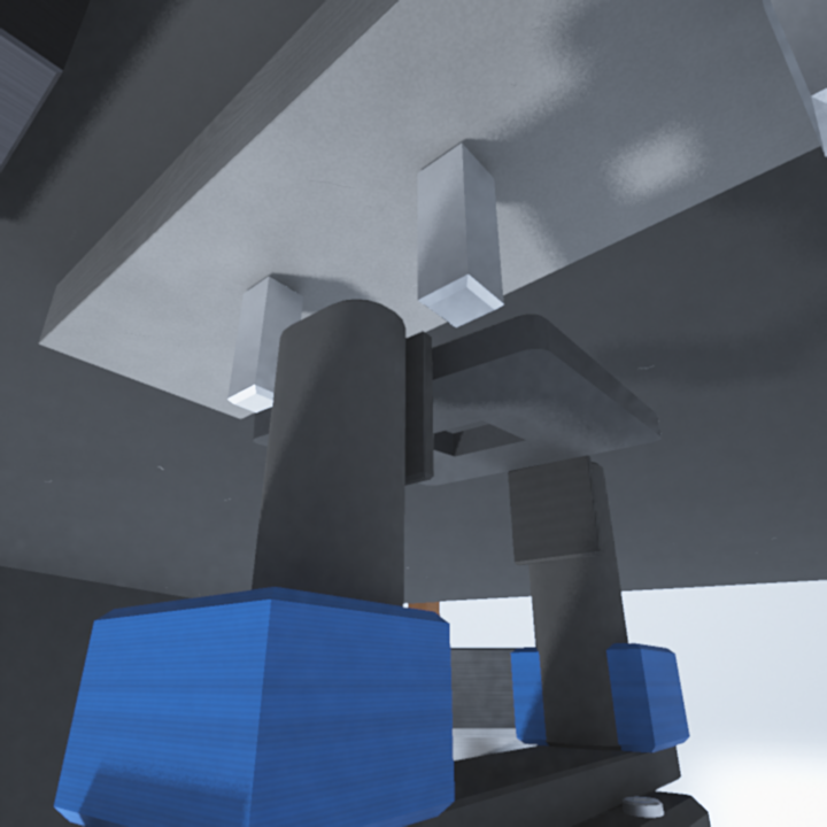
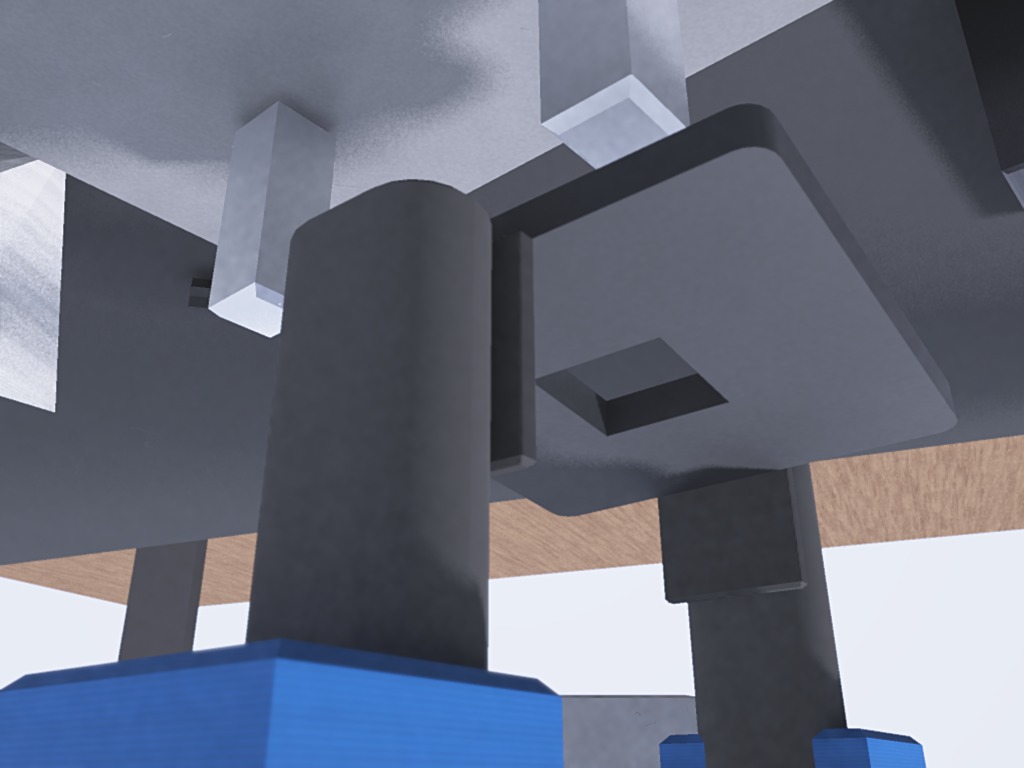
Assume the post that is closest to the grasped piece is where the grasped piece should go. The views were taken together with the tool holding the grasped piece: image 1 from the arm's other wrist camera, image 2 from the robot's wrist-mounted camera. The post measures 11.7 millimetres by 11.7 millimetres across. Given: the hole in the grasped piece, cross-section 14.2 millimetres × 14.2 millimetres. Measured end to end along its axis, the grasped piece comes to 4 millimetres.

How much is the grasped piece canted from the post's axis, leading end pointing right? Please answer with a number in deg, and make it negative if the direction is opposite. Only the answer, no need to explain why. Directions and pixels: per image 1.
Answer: -1.9
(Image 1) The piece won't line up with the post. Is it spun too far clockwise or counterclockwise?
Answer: It's spun 3.3° too far clockwise.
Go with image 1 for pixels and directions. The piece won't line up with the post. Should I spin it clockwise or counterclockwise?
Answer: Spin it 3.3° counterclockwise.
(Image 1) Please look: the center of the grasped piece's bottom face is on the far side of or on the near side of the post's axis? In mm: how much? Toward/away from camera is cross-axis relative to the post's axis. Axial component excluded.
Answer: 3.8 mm to the near side
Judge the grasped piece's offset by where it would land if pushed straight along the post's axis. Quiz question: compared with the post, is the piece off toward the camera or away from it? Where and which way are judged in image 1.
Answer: Toward it
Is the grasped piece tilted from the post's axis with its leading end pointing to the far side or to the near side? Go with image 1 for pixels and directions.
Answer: near side
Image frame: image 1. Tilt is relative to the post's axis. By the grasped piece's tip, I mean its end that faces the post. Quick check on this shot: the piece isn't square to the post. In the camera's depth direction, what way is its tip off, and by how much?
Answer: Toward the camera, 6.2°
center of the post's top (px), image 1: x=461, y=308
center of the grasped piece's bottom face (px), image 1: x=465, y=414
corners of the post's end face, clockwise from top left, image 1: x=427, y=306, x=466, y=287, x=494, y=309, x=456, y=327
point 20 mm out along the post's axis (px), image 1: x=465, y=403
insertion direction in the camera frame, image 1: [0.00, -0.91, 0.41]
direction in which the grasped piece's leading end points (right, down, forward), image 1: [-0.04, -0.95, 0.31]
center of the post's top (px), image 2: x=616, y=138
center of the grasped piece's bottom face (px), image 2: x=629, y=353
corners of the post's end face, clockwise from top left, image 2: x=558, y=135, x=628, y=97, x=674, y=140, x=606, y=174
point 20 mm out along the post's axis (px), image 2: x=627, y=300
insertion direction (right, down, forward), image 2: [0.00, -0.91, 0.41]
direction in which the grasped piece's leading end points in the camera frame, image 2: [0.04, -0.86, 0.50]
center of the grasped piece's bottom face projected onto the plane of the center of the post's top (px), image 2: x=617, y=160
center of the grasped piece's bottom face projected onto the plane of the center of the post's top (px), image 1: x=460, y=295
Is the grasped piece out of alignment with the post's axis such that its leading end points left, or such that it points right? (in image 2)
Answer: right
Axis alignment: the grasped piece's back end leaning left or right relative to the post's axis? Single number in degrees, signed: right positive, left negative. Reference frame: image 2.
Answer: -1.6
